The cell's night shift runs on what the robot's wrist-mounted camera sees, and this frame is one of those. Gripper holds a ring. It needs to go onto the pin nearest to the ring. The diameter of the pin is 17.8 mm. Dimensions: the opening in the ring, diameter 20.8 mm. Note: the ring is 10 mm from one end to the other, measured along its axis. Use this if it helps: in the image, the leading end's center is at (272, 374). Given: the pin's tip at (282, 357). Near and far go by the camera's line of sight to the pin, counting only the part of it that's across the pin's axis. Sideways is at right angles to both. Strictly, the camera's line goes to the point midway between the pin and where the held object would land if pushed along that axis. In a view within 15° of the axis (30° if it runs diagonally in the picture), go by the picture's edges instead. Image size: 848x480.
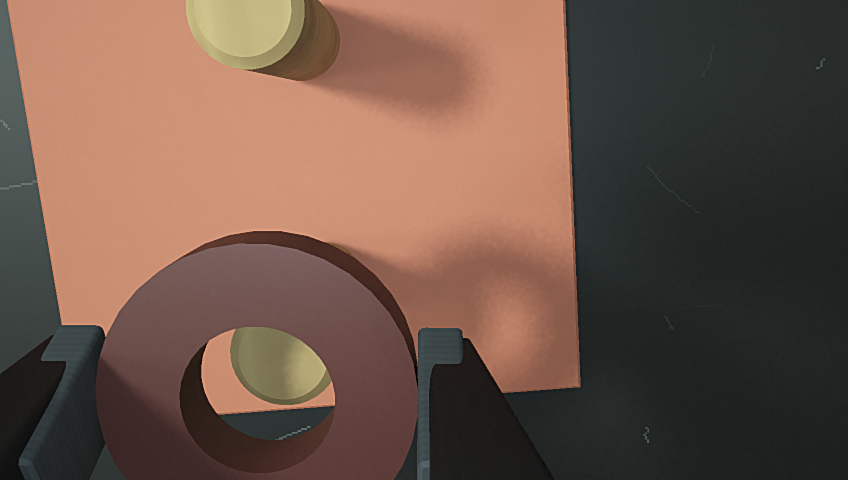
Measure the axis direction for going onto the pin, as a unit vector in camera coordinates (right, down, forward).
[-0.01, -0.18, 0.98]

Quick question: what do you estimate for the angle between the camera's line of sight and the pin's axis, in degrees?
22

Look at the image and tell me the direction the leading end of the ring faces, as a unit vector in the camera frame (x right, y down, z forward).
[-0.01, -0.18, 0.98]

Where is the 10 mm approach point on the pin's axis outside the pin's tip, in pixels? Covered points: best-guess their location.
(271, 379)

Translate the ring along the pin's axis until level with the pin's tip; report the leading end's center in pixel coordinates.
(283, 352)

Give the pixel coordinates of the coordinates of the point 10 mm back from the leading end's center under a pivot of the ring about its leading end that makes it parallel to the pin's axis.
(257, 400)

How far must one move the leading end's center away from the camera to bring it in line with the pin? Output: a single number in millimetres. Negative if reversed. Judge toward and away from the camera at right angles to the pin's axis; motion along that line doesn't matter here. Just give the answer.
0.8

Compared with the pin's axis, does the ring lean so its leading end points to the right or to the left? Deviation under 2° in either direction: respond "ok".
ok

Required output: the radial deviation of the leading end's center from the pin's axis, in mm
0.8
